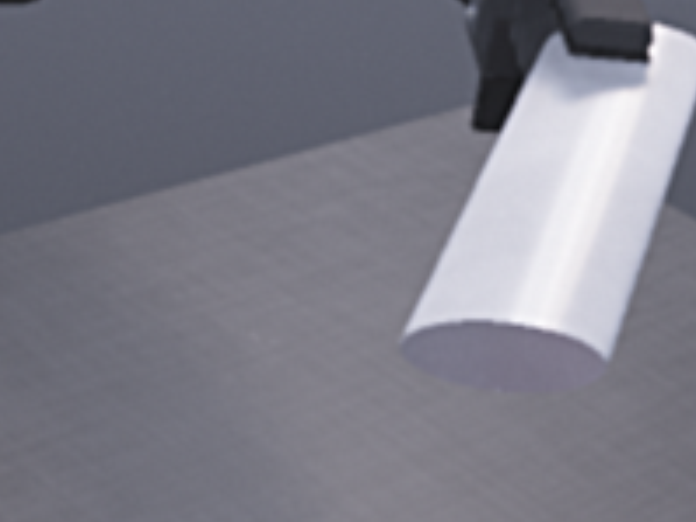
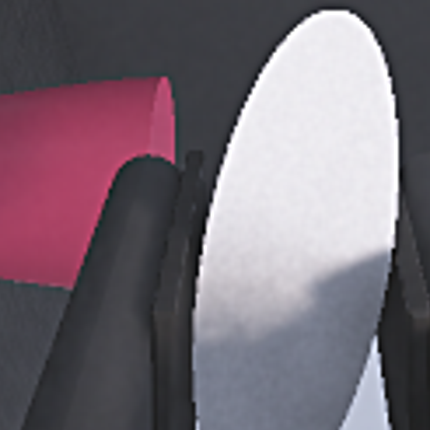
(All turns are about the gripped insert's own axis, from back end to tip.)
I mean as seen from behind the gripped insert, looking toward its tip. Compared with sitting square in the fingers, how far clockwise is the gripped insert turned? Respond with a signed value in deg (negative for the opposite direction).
12
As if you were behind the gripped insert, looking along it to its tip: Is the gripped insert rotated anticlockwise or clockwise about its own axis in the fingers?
Clockwise
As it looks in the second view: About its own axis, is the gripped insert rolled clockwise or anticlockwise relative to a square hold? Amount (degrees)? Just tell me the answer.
Clockwise, 12°
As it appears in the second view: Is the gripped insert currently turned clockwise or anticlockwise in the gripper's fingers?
Clockwise
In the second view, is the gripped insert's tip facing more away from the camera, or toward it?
Away
